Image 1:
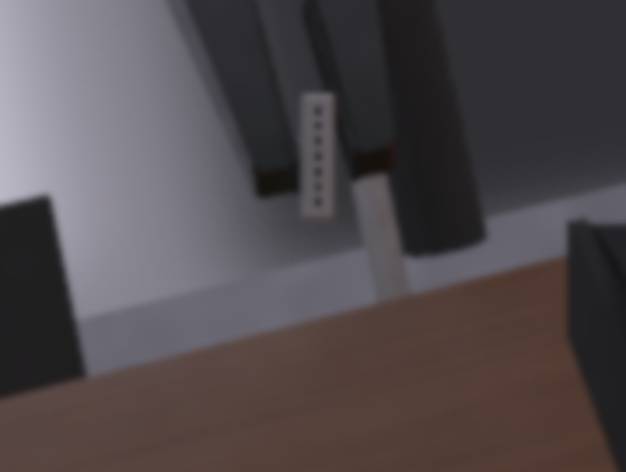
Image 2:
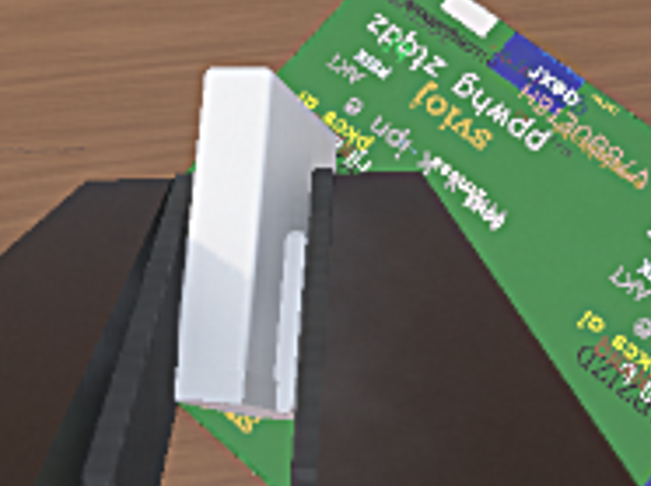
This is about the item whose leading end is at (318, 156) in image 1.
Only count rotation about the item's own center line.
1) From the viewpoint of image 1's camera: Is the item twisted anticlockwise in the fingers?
No
